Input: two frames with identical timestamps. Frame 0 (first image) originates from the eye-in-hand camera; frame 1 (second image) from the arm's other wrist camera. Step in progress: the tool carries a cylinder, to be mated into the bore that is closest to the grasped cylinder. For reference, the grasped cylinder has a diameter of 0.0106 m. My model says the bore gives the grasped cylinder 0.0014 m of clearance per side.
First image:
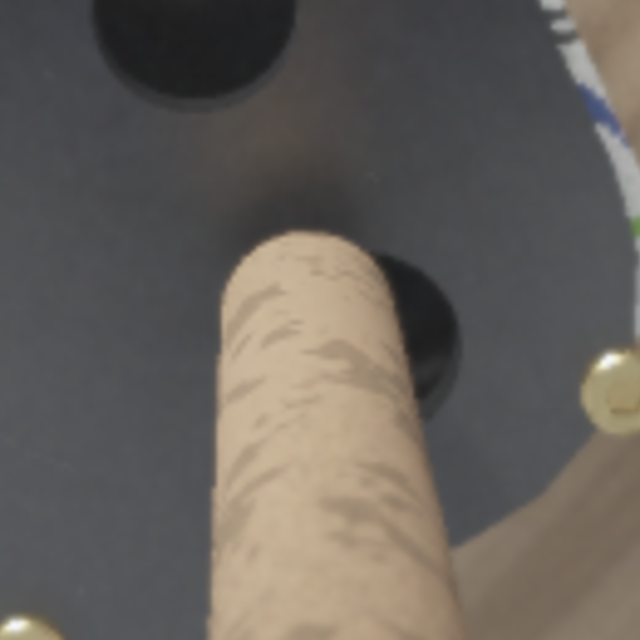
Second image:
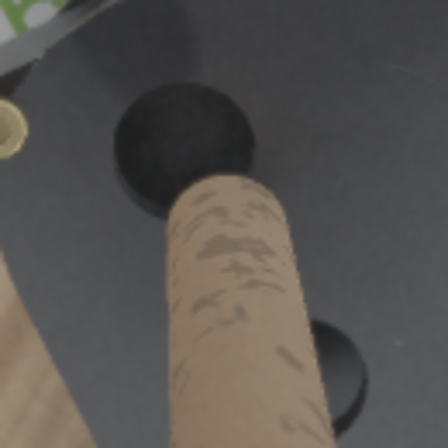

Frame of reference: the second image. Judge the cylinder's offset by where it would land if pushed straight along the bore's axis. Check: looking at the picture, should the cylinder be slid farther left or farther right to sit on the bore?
Farther left
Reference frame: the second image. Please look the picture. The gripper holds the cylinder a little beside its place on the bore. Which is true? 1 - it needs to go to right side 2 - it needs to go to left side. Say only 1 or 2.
2
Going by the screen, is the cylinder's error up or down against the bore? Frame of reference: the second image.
The error is down on the screen.
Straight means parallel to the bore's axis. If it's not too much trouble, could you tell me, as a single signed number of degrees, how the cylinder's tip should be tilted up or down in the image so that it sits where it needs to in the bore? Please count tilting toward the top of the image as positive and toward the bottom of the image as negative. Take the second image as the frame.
-2.6°
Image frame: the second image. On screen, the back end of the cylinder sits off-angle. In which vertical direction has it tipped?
Down
